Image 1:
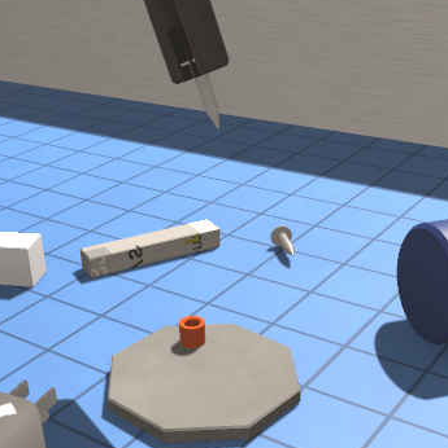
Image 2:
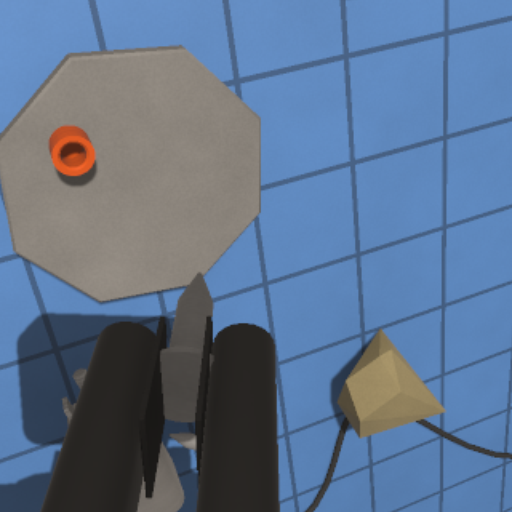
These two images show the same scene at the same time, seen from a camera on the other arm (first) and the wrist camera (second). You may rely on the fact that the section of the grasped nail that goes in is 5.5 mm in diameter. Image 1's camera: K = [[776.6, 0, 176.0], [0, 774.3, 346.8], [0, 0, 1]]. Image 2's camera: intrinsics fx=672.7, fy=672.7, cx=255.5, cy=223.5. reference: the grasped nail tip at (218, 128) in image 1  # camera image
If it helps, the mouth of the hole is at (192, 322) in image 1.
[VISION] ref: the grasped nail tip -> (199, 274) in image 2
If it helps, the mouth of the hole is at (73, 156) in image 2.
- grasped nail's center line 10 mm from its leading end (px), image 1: (209, 102)
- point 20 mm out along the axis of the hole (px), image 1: (190, 281)
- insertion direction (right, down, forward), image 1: [0.05, 0.85, 0.53]
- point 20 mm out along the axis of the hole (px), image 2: (83, 182)
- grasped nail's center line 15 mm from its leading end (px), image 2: (191, 332)
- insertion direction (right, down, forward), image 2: [-0.35, -0.41, 0.84]
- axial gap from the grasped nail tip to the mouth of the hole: 85.1 mm
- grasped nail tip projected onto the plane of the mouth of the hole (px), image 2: (111, 124)
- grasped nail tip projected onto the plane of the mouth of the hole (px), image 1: (222, 323)
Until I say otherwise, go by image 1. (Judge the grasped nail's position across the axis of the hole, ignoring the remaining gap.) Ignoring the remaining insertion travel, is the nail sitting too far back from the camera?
No.
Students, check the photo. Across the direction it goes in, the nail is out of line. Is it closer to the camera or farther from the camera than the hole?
Closer
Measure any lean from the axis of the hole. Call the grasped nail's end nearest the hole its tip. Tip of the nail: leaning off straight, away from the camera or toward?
Toward
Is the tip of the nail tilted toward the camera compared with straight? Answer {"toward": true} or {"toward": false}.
{"toward": true}
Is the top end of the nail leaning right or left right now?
Left
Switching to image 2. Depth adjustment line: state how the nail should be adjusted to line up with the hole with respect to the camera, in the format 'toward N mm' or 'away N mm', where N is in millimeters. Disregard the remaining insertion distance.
away 3.9 mm
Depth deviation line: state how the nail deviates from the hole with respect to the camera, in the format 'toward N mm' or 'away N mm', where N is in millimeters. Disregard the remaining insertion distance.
toward 3.9 mm
